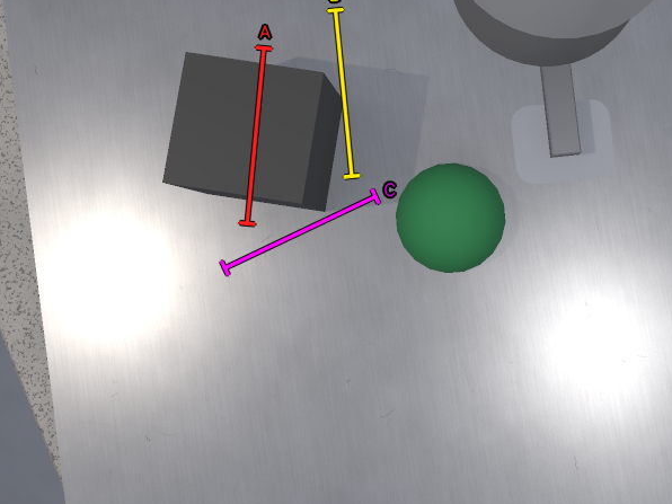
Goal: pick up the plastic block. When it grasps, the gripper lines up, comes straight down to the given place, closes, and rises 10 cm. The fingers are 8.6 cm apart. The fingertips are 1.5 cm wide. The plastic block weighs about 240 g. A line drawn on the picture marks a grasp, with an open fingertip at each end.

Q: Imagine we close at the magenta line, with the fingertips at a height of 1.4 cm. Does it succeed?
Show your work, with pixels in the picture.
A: Open fingertips: (224, 268) and (375, 196)
Way in: clear.
The fingers overlap it by 5.3 cm from their tips.
They meet a corner or a slope.
That's too steep for friction to hold.
Answer: No
